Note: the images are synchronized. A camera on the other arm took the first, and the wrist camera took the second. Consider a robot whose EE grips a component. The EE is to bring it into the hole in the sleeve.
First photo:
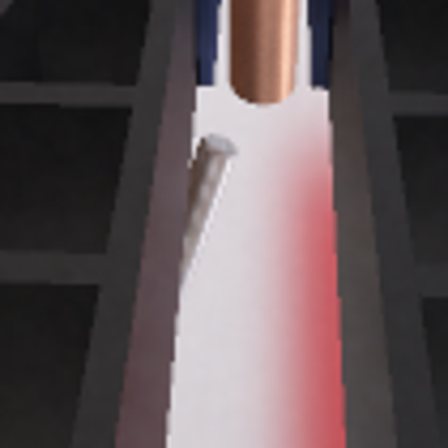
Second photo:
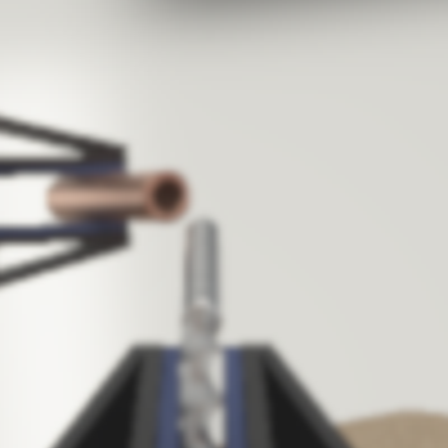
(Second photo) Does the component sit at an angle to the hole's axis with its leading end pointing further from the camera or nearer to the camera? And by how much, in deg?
further, 26°
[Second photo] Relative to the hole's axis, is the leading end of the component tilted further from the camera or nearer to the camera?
further
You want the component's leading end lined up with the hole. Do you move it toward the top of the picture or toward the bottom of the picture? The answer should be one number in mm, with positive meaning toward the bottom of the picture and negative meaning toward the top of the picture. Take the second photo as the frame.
-5.3
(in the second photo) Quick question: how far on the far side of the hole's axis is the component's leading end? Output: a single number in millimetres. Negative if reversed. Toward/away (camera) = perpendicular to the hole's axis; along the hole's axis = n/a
+0.2
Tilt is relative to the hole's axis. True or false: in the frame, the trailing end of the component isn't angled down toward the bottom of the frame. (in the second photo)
False
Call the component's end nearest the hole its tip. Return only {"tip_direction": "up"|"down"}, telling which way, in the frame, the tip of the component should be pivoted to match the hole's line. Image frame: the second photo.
{"tip_direction": "down"}
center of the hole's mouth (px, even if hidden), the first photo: (262, 80)
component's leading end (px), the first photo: (220, 142)
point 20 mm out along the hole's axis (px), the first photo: (260, 182)
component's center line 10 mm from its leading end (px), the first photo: (195, 210)
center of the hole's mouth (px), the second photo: (168, 196)
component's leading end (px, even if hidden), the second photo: (202, 232)
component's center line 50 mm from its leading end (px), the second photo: (201, 393)
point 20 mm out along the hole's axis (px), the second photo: (227, 194)
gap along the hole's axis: 11.9 mm
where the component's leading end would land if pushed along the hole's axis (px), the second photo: (168, 231)
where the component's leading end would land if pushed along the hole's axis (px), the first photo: (218, 79)
